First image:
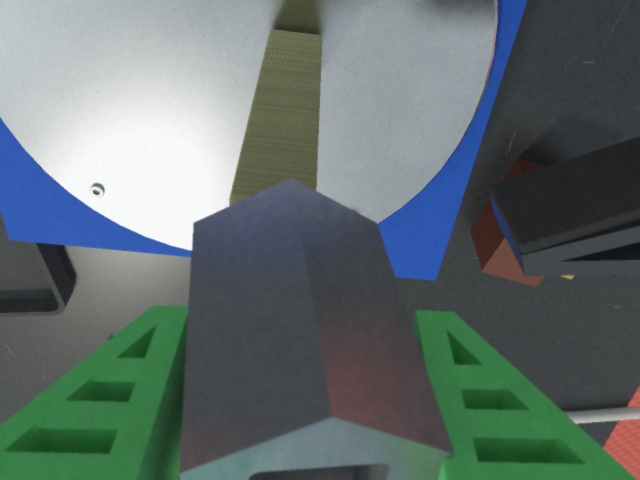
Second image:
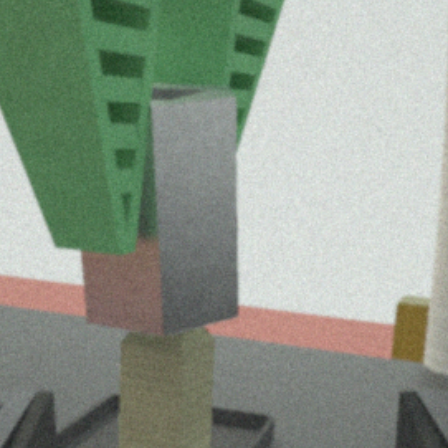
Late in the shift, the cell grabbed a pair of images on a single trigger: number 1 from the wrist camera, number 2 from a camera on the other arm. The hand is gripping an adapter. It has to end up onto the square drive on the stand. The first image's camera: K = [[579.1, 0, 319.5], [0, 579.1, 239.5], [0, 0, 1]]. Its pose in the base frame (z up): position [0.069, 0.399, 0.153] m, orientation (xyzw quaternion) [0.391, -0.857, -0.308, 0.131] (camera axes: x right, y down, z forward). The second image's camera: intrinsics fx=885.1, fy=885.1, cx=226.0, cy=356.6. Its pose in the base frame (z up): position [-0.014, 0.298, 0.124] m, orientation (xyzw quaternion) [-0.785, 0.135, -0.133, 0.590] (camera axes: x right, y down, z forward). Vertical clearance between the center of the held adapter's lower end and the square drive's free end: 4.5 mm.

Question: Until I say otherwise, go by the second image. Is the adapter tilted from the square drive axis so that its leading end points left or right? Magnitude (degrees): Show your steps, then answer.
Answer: Leading end at (163, 306)
30 mm back along its center line: (154, 128)
If it were straight, that would be at (168, 126)
The difference has a component of 14.2 px left
At about 6.25 px/mm, that's 14.2 / 6.25 = 2.3 mm
Its tail end leans asin(2.3 / 30) = 4° that way, so its leading end points right
So: right, 4°
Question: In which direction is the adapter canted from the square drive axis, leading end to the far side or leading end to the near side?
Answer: far side
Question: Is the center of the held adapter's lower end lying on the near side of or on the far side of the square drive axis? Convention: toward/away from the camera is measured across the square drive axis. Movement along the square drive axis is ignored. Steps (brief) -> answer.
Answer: The second image: leading end at (163, 306), square drive at (169, 328)
The first image: leading end at (283, 260), square drive at (269, 239)
Let g be the gap along the axis, d the offset away from the second image's camera, and s the offset to the right in the second image
s ≈ -1.2 mm
In the second image it looks 3.8 mm out along the axis: 0.97 g + 0.24 d = 3.8
In the first image it looks 2.4 mm across the axis (right is positive): -0.85 d - 0.53 s = 2.4
Solving: g = 4.4 mm, d = -2.1 mm
So: near side
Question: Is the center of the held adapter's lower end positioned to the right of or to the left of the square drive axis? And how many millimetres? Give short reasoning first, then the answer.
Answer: Leading end at (163, 306), square drive at (169, 328)
Gap along the axis ≈ 4.5 mm
Pushed straight on, it lands at (162, 331)
Its miss has a component of 6.6 px left
Scale that way ≈ 5.75 px/mm
Offset = 6.6 / 5.75 = 1.1 mm
So: left, 1.1 mm
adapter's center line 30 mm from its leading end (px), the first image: (308, 452)
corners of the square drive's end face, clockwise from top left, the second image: (127, 330), (158, 319), (209, 327), (180, 339)
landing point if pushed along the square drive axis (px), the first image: (285, 241)
